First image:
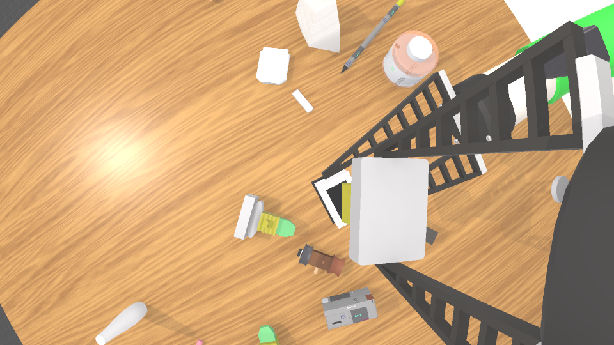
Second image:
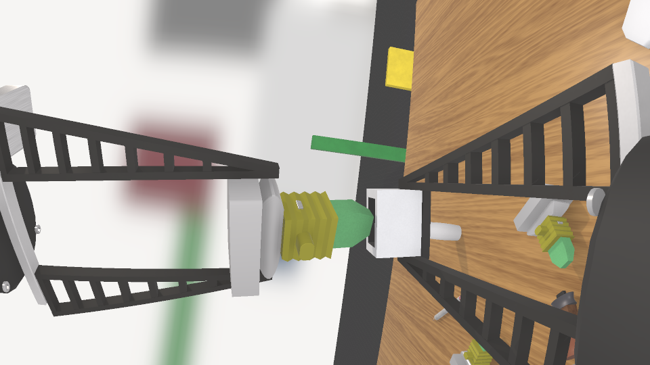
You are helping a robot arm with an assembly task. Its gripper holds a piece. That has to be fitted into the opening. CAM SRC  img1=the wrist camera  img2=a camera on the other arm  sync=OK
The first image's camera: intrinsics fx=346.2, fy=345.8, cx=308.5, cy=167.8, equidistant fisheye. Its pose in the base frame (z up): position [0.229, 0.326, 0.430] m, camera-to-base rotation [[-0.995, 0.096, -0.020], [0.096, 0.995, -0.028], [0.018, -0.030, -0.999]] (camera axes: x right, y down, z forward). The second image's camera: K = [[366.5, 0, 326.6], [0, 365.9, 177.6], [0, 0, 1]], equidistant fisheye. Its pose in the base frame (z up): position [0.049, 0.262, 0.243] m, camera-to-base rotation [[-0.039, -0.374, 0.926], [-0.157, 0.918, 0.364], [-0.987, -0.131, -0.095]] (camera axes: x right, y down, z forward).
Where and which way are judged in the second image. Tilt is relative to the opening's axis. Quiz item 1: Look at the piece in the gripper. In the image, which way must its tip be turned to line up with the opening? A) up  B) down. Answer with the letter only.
B
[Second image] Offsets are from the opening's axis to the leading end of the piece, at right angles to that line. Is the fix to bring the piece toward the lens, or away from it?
Away from the lens, 1.9 mm.
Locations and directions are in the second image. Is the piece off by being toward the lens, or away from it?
Toward the lens, 1.9 mm.
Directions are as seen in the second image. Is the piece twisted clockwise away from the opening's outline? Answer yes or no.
Yes
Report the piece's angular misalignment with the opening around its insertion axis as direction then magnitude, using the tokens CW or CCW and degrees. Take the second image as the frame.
CW 29.3
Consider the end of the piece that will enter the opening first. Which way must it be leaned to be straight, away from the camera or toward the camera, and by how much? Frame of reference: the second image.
Toward the camera, 10.7°
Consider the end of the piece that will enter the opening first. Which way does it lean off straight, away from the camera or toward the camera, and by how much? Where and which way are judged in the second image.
Away from the camera, 10.7°
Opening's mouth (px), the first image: (343, 200)
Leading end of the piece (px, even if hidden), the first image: (346, 199)
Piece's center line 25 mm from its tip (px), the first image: (361, 203)
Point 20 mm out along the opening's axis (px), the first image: (349, 206)
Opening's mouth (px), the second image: (371, 221)
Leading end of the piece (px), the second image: (369, 222)
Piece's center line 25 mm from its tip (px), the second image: (319, 225)
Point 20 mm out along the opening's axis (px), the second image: (330, 222)
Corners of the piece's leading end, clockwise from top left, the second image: (369, 209), (373, 216), (369, 235), (365, 227)
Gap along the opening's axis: 1.4 mm
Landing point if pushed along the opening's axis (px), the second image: (372, 222)
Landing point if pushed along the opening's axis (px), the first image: (346, 199)
